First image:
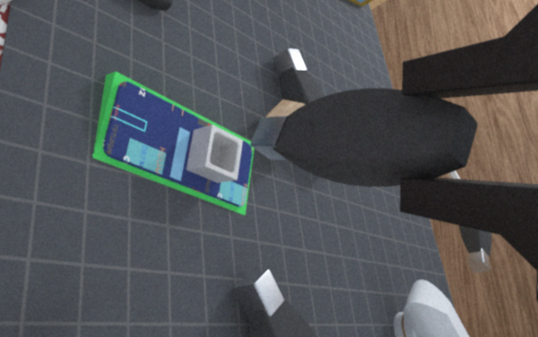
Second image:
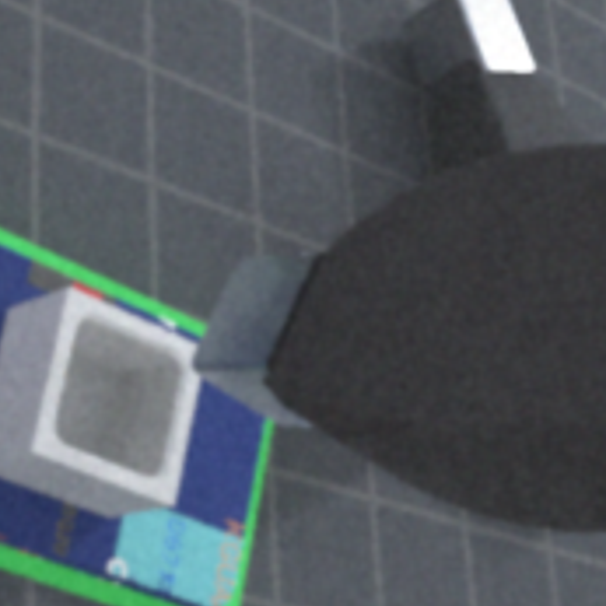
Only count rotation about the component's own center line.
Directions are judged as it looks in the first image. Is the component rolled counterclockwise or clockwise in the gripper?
Clockwise
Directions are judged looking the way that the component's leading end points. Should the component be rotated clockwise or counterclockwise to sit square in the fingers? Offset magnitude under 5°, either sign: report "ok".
Counterclockwise
